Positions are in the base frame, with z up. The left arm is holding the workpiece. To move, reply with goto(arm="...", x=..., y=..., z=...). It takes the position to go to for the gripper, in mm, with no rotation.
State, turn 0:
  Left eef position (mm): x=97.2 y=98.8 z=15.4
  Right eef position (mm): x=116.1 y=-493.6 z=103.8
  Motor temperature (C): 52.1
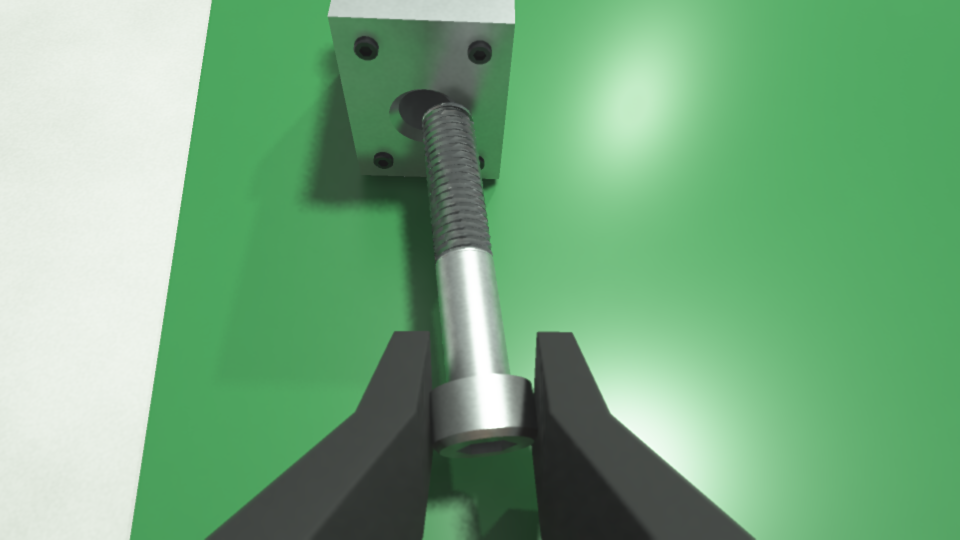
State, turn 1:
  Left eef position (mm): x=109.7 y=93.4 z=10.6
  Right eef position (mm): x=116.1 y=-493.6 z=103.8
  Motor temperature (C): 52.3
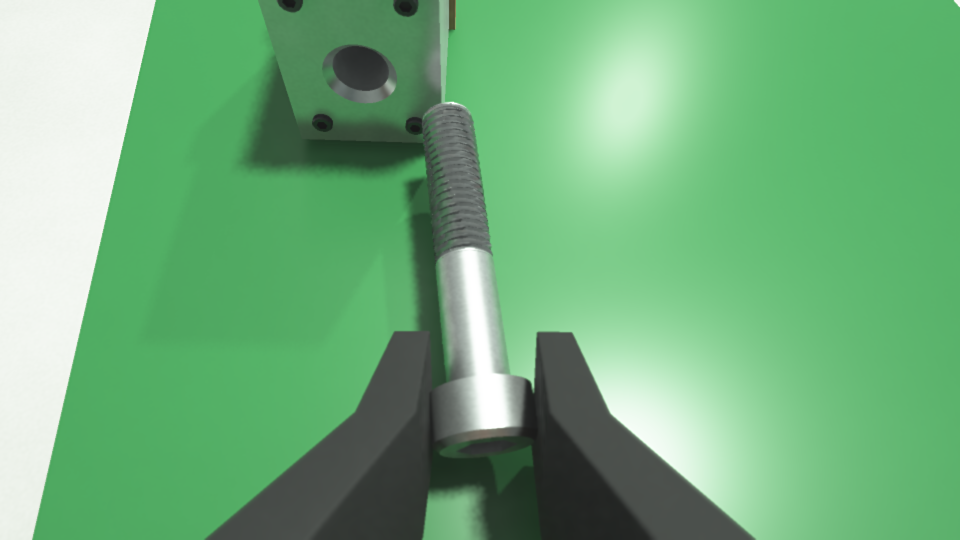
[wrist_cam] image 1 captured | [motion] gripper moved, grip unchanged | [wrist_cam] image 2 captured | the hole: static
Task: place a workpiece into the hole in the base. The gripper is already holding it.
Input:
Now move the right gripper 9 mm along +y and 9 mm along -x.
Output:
goto(arm="right", x=107.1, y=-484.6, z=103.8)
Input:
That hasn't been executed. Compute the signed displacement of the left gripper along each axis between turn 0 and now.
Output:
x=12.5 y=-5.4 z=-4.8
